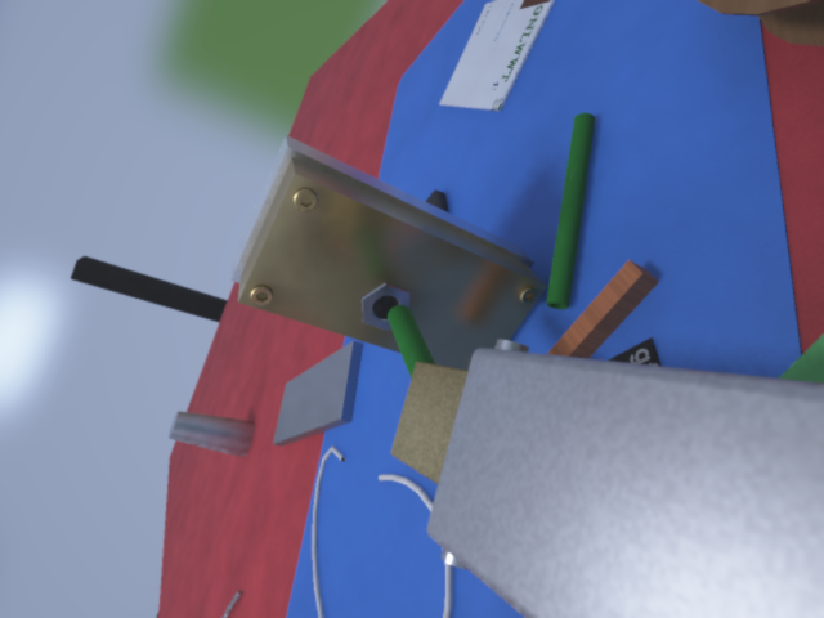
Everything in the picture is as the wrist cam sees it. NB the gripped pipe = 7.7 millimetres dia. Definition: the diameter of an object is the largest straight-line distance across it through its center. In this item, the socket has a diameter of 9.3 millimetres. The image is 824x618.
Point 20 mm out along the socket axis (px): (399, 341)
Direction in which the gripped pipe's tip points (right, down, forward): [-0.24, -0.51, 0.82]
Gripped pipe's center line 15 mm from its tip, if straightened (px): (410, 342)
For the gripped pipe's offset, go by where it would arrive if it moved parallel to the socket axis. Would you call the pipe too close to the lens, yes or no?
Yes
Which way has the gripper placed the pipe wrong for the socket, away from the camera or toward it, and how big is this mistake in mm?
Toward the camera, 2.6 mm.
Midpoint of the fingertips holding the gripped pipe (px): (438, 416)
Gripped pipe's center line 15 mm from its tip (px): (410, 342)
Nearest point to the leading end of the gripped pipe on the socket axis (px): (393, 325)
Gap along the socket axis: 10.5 mm
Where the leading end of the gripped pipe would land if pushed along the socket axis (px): (392, 298)
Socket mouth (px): (386, 308)
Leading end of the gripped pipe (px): (399, 315)
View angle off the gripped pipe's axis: 34.7°
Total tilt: 0.0°
